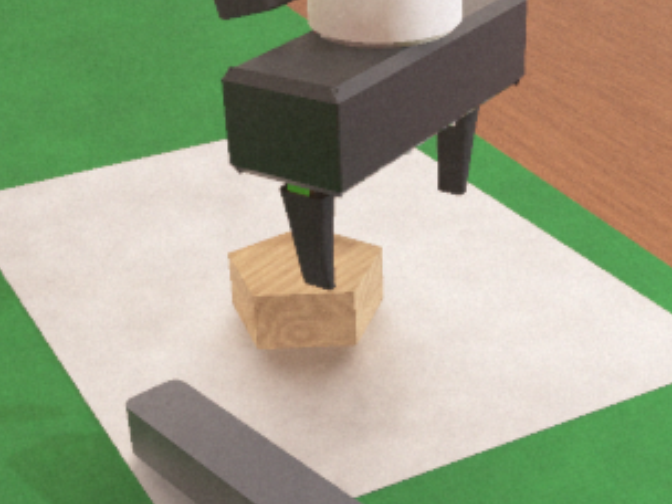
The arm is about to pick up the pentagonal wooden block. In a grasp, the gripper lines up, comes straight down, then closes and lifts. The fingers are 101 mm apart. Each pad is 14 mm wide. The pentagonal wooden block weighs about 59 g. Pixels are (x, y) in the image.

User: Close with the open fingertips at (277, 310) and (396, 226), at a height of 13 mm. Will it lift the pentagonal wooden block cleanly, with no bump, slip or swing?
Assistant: No
